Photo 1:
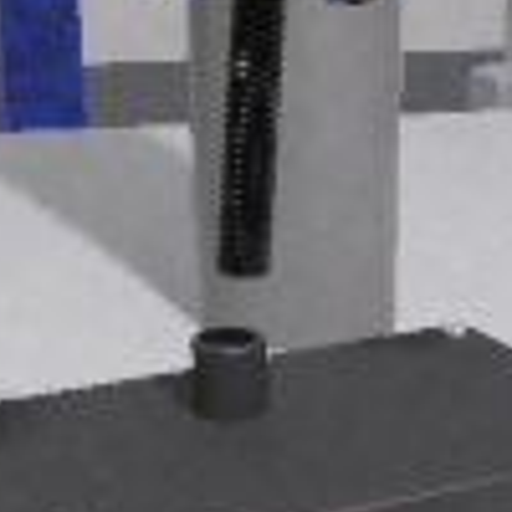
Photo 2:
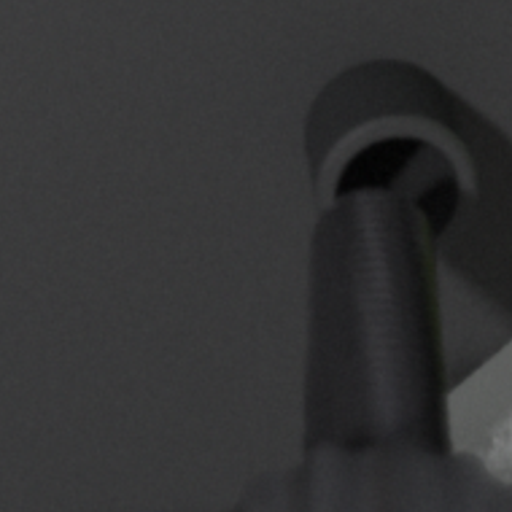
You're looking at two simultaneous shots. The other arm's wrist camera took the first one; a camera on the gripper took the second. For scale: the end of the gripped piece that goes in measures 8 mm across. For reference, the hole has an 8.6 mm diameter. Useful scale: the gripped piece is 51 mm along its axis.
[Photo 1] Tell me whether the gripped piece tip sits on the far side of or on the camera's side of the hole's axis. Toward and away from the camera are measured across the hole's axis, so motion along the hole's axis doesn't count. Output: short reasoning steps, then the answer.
Photo 1: tip at (242, 271), hole at (228, 337)
Photo 2: tip at (371, 243), hole at (396, 195)
Let g be the gap along the axis, d the offset away from photo 1's camera, and s the offset to the right in photo 1
s ≈ 2.2 mm
In photo 1 it looks 9.2 mm out along the axis: 0.95 g + 0.31 d = 9.2
In photo 2 it looks 2.5 mm out along the axis: 0.42 g + 0.91 d + 0.05 s = 2.5
Solving: g = 10.4 mm, d = -2.2 mm
So: Camera's side

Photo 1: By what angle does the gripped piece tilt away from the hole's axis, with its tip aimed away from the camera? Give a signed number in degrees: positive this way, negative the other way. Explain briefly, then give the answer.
If it were straight, the gripped piece would be seen about 74° from end-on
It's seen about 71° from end-on
Its tail end leans 74 - 71 = 3° towards the camera, so its tip points away from the camera
So: +3

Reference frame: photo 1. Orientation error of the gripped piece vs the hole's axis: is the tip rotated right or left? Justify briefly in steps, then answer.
Tip at (242, 271)
30 mm back along its center line: (255, 58)
If it were straight, that would be at (238, 55)
The difference has a component of 16.4 px right
At about 7.44 px/mm, that's 16.4 / 7.44 = 2.2 mm
Its tail end leans asin(2.2 / 30) = 4° that way, so its tip points left
So: Left

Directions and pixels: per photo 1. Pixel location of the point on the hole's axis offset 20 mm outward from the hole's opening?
(225, 201)

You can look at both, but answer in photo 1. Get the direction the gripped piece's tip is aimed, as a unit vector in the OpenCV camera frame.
[-0.09, 0.89, 0.45]

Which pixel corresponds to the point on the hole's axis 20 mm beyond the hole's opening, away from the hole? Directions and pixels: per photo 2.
(431, 331)

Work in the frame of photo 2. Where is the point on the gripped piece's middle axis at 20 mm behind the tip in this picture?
(375, 390)

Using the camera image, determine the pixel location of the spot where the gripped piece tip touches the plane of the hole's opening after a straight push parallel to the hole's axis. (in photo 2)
(357, 178)

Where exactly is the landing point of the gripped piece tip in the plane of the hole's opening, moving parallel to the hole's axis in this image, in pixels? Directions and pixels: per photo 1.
(244, 342)
